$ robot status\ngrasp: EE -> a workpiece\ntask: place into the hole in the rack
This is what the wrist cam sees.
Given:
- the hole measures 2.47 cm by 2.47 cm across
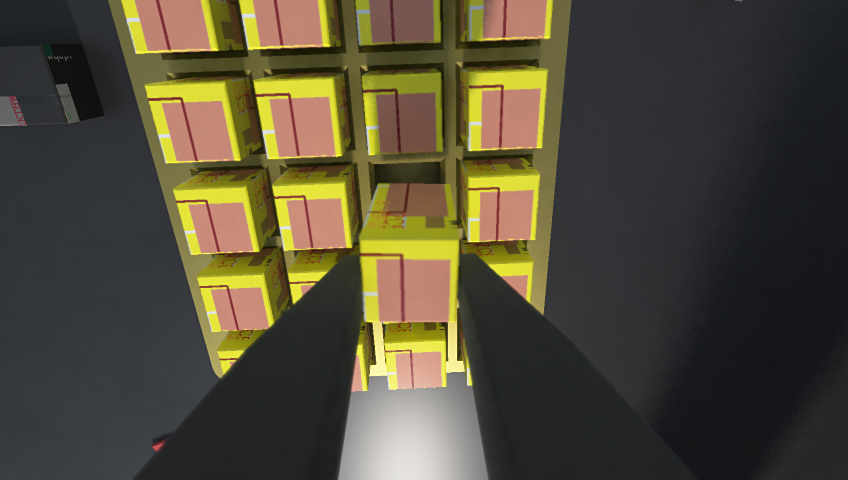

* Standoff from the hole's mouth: 0.018 m
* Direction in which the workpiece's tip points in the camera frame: [0.00, -0.40, 0.92]
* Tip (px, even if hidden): (414, 216)
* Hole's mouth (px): (408, 196)

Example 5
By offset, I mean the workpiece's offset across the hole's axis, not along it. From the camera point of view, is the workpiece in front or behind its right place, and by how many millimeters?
Behind, 2 mm

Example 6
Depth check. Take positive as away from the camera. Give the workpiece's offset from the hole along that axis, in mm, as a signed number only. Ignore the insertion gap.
+2
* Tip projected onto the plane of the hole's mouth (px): (413, 200)
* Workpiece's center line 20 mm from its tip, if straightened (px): (415, 240)
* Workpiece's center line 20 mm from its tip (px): (412, 240)

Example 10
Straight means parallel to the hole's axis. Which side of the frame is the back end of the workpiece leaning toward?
Left

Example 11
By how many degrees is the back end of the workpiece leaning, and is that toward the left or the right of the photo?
2°, toward the left.

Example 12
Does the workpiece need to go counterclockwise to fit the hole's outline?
Yes
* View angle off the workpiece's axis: 21°
